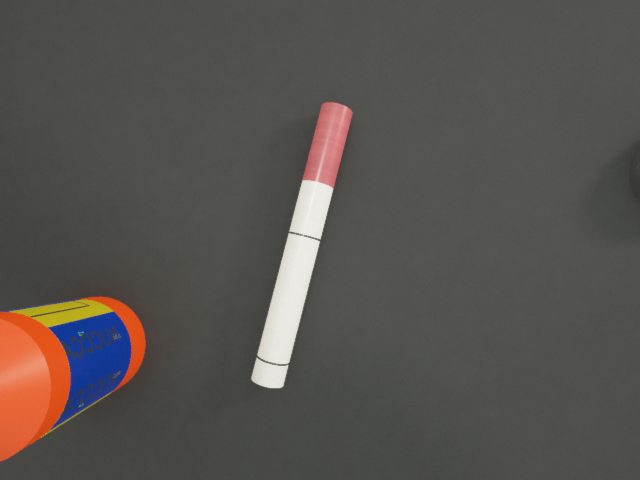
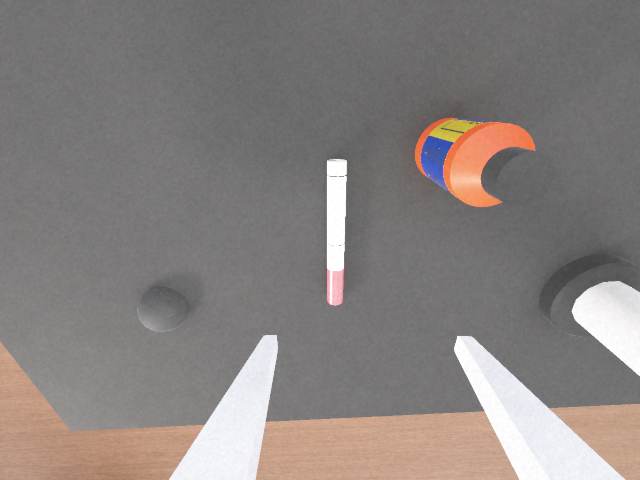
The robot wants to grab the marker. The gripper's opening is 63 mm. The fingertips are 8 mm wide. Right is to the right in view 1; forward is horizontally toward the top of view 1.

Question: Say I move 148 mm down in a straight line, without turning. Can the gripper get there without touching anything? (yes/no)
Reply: yes
